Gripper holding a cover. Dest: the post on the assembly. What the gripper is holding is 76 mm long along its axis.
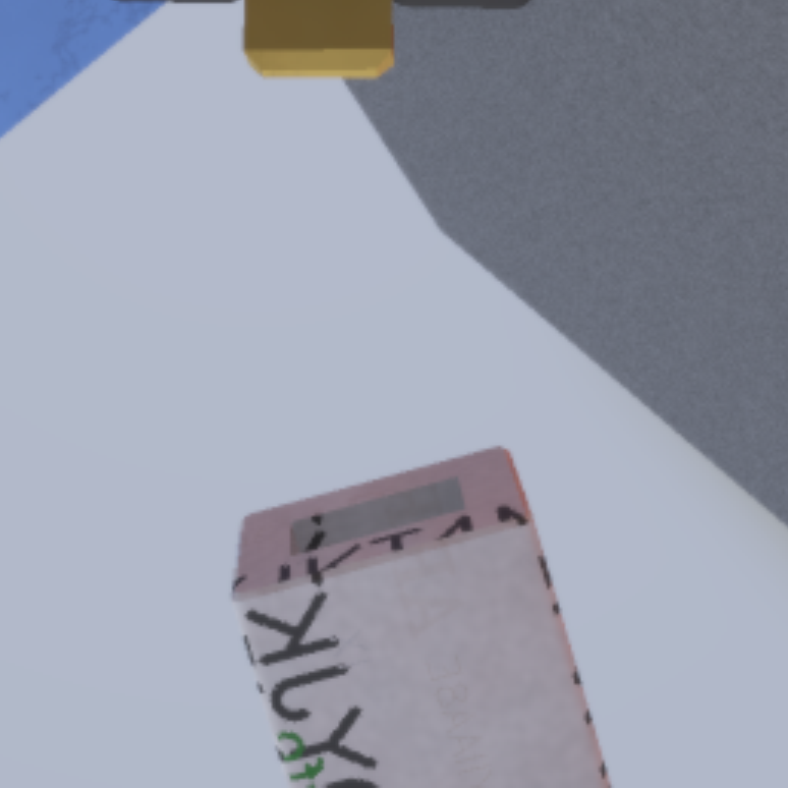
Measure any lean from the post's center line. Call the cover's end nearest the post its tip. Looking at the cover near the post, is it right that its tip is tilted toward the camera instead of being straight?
Yes
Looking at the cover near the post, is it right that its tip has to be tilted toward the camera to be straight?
No
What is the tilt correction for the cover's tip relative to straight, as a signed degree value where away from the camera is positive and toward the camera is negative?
+20.1°
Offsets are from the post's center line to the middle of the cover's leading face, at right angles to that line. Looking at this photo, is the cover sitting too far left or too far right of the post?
It's sitting too far right.
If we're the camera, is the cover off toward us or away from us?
toward us
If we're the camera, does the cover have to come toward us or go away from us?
away from us
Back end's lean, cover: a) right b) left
a
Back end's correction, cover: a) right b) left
b
